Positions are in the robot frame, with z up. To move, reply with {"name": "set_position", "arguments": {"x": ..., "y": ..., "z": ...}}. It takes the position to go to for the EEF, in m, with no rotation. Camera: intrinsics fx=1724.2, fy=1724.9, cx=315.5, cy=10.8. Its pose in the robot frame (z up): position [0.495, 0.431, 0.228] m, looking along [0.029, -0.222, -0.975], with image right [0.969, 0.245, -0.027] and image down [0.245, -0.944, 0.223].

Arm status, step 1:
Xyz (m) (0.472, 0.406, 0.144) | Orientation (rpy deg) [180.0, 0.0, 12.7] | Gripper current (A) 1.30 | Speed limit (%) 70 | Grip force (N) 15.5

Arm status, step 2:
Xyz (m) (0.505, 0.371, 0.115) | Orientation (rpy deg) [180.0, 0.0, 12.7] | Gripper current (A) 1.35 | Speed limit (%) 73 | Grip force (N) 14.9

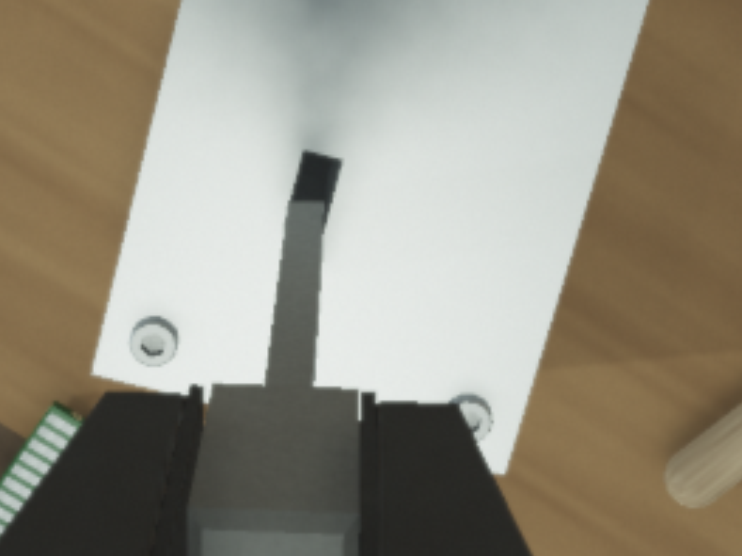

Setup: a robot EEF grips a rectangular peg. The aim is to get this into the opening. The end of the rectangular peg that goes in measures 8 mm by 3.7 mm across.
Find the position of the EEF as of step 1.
(0.472, 0.406, 0.144)

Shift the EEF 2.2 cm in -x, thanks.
{"name": "set_position", "arguments": {"x": 0.483, "y": 0.371, "z": 0.115}}
